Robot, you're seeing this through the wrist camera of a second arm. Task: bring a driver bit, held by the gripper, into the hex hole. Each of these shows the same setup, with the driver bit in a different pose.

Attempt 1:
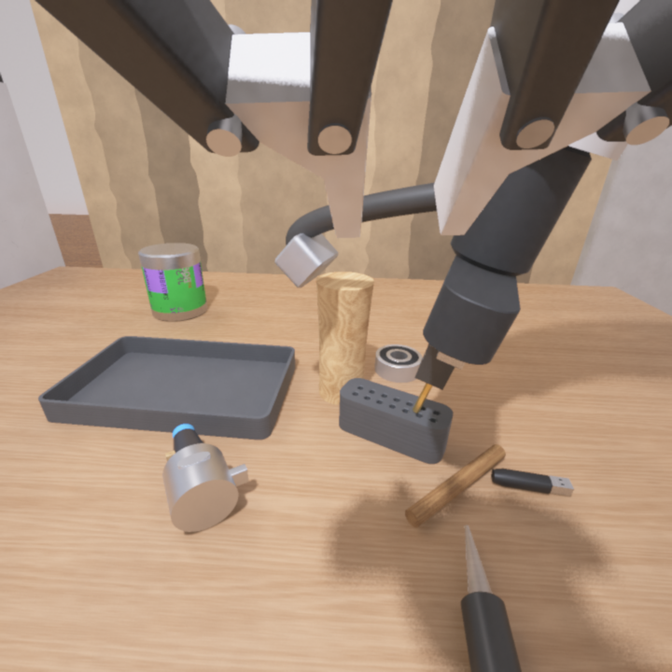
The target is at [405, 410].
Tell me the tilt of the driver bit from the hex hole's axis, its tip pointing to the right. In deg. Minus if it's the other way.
-15

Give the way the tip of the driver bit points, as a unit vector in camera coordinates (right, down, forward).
[-0.28, 0.83, 0.48]

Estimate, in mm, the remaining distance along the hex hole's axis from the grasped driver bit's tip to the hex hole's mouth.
0.6 mm

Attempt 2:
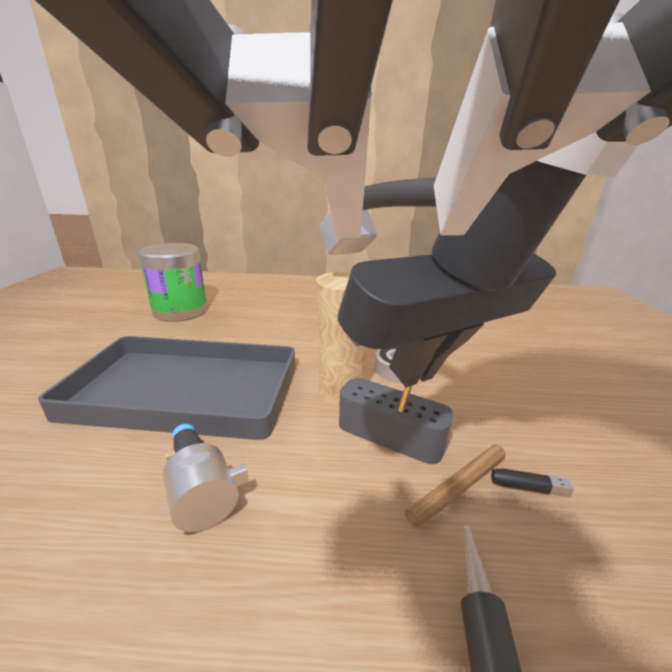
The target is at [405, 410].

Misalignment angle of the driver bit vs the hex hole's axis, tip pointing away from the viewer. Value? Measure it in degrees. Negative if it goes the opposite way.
+2

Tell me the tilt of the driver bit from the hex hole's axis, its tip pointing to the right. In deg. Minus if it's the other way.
-7

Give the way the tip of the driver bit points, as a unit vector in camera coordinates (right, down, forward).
[-0.14, 0.85, 0.50]

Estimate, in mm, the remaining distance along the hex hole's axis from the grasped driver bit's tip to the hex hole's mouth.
1.9 mm

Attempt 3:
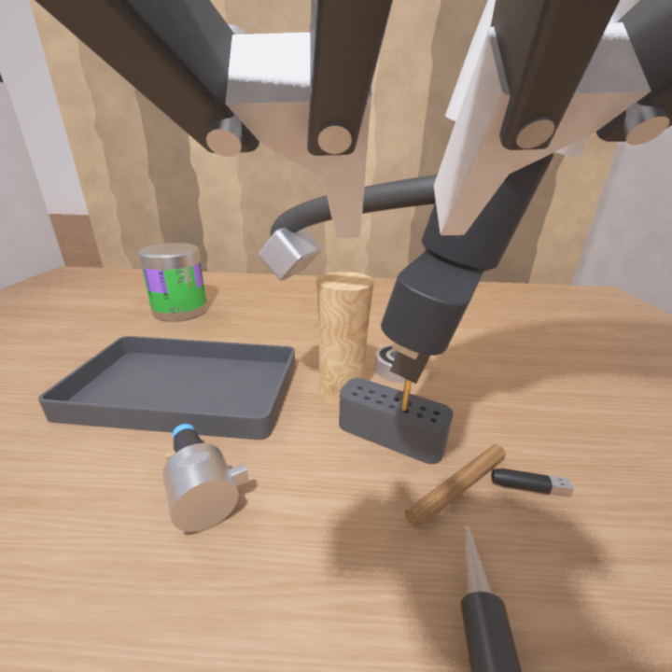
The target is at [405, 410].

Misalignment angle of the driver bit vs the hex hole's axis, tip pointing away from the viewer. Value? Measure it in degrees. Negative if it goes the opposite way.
-4

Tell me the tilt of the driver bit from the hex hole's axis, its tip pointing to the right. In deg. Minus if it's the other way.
-1

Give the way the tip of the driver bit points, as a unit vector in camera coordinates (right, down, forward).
[-0.06, 0.92, 0.39]

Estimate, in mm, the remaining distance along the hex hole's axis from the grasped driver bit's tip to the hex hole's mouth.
1.0 mm

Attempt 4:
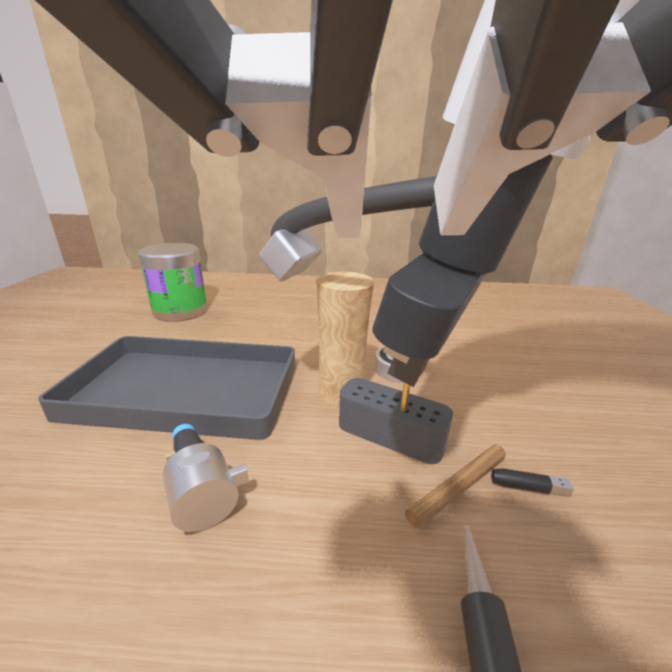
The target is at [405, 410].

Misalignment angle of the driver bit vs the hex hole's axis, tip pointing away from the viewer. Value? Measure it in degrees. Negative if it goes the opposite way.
0

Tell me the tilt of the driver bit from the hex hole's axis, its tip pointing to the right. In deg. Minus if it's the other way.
0

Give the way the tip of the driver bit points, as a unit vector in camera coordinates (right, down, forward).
[-0.02, 0.89, 0.45]

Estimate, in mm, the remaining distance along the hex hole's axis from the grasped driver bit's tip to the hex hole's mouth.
0.1 mm

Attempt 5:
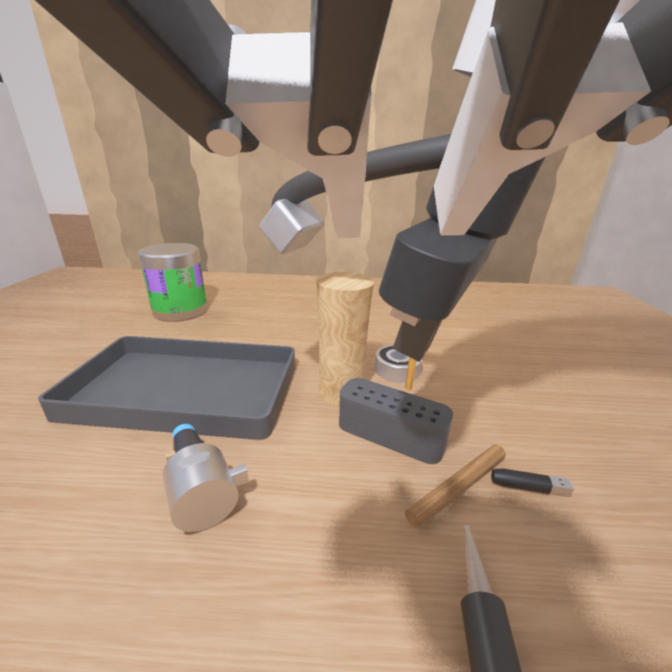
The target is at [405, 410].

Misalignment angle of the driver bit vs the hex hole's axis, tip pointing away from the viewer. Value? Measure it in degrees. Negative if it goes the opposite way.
0

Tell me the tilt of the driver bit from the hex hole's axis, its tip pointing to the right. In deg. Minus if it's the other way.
0

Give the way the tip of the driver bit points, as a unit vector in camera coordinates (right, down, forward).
[-0.02, 0.89, 0.45]

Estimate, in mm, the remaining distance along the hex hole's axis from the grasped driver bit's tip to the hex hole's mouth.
17.5 mm

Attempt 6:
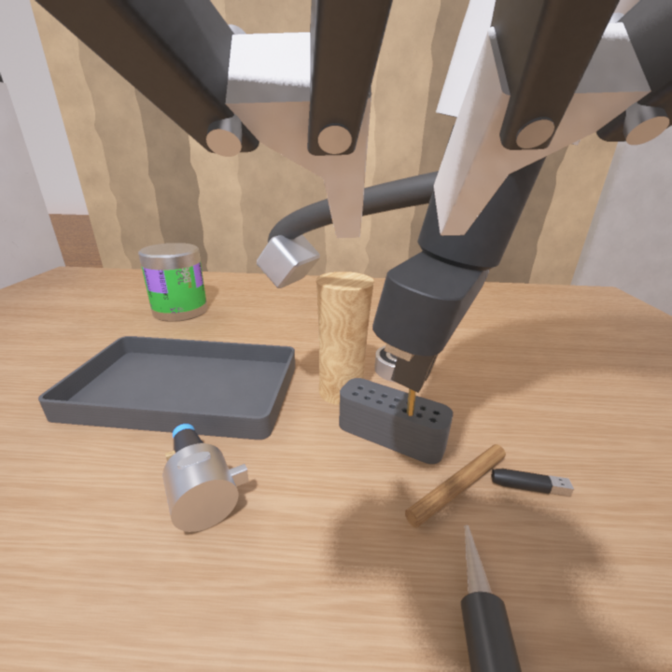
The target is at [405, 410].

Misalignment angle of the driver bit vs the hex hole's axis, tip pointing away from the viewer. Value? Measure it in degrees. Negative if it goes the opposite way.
+5

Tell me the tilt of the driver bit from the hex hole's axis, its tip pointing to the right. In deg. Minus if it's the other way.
+2

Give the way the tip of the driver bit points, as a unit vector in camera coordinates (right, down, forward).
[0.04, 0.86, 0.51]

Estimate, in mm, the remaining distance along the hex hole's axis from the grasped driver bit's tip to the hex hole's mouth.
2.1 mm

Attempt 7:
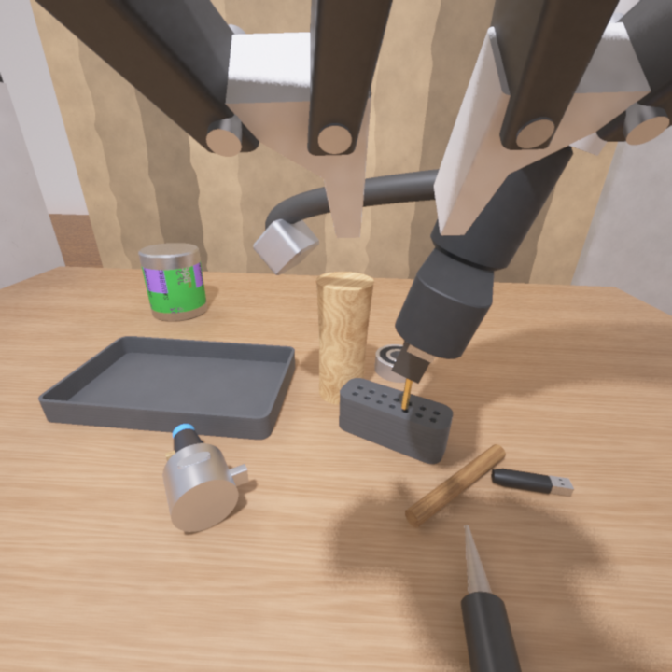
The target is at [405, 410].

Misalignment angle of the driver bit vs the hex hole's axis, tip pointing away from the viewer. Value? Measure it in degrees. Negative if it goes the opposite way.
-1

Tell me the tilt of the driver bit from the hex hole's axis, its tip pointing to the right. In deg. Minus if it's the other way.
-2

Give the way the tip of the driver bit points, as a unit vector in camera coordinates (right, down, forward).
[-0.06, 0.89, 0.45]

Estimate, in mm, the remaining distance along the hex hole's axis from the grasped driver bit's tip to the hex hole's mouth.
4.3 mm

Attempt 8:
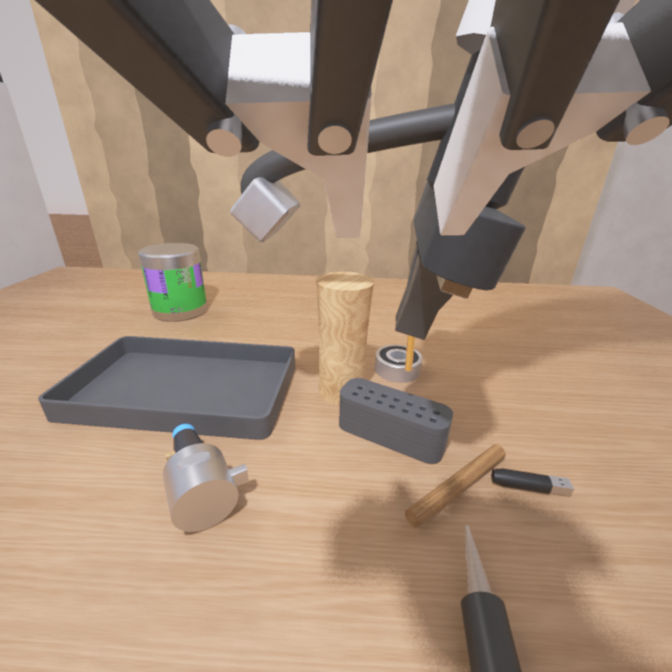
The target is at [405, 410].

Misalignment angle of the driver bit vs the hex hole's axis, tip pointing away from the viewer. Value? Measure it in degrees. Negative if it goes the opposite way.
0

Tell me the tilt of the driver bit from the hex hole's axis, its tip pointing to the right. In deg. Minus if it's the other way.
+2

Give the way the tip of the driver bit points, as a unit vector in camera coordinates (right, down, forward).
[0.01, 0.90, 0.44]

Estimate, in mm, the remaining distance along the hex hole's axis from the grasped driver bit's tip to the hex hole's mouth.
29.6 mm
